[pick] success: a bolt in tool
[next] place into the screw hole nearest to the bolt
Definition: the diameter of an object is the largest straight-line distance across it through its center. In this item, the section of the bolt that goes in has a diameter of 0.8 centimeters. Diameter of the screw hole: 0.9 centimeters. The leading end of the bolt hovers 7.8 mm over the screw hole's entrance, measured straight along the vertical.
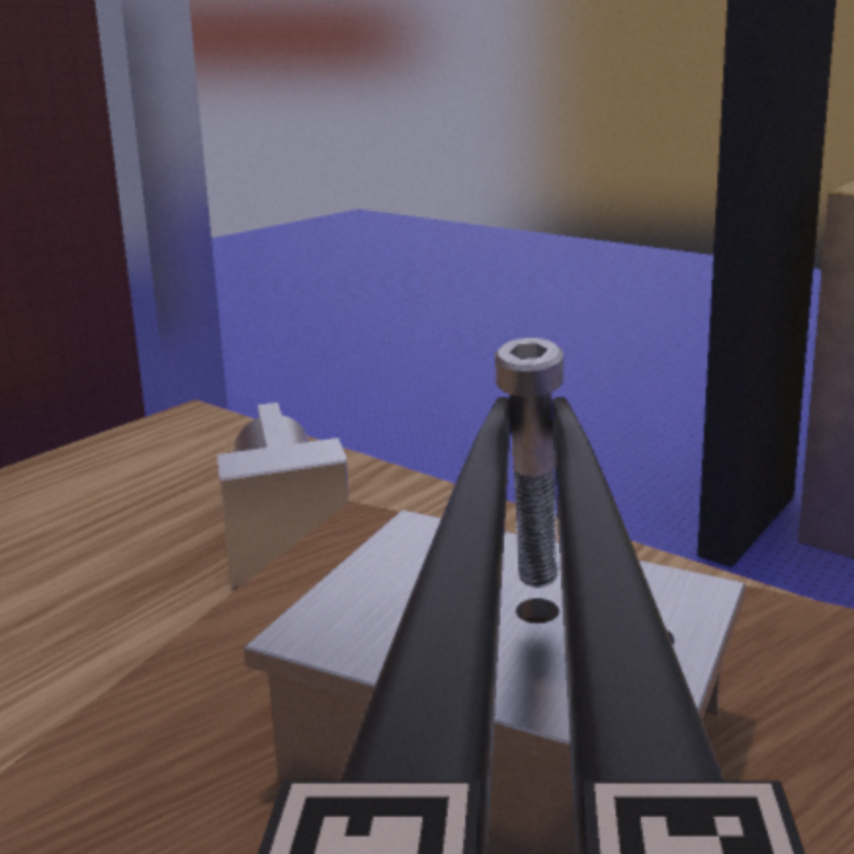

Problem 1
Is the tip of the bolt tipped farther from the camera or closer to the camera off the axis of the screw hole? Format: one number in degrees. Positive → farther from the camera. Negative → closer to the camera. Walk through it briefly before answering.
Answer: If it were straight, the bolt would be seen about 58° from end-on
It's seen about 51° from end-on
Its tail end leans 58 - 51 = 7° closer to the camera, so its tip points farther from the camera
Final answer: +7

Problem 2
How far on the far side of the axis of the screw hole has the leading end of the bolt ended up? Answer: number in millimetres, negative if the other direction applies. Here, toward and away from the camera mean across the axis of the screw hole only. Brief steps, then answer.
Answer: Tip at (538, 575), screw hole at (537, 610)
Gap along the axis ≈ 7.8 mm
Pushed straight in, it lands at (538, 609)
Its miss has a component of 0.7 px farther from the camera
Scale that way ≈ 2.87 px/mm
Offset = 0.7 / 2.87 = 0.2 mm
Final answer: +0.2

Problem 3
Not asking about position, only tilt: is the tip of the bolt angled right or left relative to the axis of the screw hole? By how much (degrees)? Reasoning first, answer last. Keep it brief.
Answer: Tip at (538, 575)
50 mm back along its center line: (528, 351)
If it were straight, that would be at (538, 337)
The difference has a component of 9.9 px left
At about 5.48 px/mm, that's 9.9 / 5.48 = 1.8 mm
Its tail end leans asin(1.8 / 50) = 2° that way, so its tip points right
Final answer: Right, 2 degrees

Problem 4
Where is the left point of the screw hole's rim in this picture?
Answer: (515, 610)

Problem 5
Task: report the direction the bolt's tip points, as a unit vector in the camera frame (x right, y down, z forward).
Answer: [0.04, 0.92, 0.40]

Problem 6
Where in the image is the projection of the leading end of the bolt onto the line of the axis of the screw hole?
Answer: (537, 576)

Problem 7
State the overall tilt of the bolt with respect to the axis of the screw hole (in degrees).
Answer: 8 degrees
